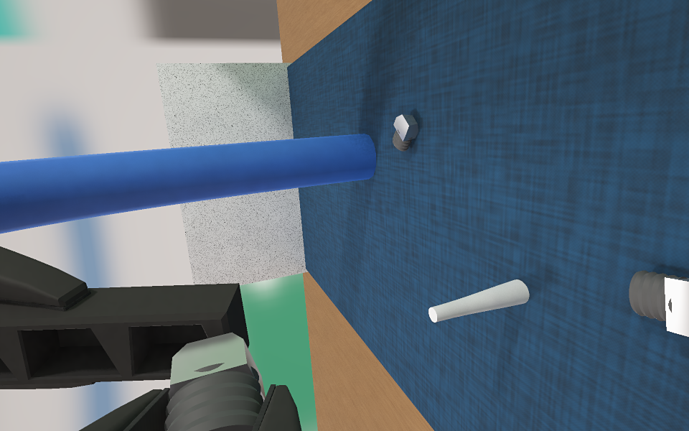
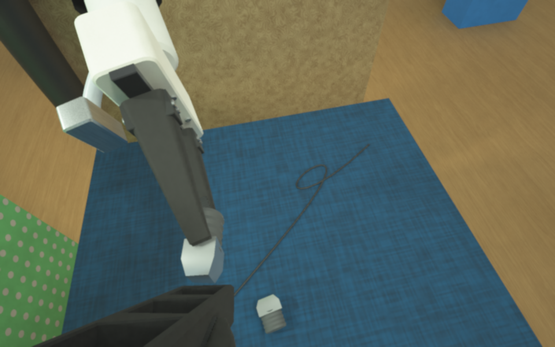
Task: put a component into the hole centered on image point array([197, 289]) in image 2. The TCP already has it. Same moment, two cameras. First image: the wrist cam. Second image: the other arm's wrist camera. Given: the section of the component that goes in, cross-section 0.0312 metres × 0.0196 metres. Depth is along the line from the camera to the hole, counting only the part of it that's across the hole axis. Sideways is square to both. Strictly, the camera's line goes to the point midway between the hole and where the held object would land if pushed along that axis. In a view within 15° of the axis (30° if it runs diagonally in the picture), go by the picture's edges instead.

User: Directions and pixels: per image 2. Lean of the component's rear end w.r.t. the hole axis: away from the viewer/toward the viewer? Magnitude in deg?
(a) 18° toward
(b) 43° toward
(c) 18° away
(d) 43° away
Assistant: c

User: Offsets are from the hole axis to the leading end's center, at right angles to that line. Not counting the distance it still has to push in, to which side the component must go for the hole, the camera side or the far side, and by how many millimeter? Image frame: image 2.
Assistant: To the camera side, 18 mm.
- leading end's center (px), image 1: x=213, y=351
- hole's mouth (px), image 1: x=172, y=351
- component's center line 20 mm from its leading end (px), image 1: x=214, y=394
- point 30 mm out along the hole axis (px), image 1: x=132, y=421
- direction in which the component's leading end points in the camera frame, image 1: [-0.34, -0.38, 0.86]
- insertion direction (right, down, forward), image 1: [-0.01, -0.40, 0.92]
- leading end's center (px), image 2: x=200, y=279
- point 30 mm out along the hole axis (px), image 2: x=199, y=232
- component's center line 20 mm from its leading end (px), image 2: x=204, y=246
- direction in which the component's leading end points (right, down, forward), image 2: [0.01, 0.84, -0.55]
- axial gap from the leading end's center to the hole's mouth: 4 mm
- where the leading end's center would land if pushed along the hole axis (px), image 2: x=200, y=286
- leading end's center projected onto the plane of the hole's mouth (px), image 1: x=216, y=344

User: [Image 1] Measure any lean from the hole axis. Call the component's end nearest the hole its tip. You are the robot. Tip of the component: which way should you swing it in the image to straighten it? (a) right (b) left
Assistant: a

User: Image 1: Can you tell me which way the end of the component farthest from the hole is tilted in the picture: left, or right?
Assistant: Right
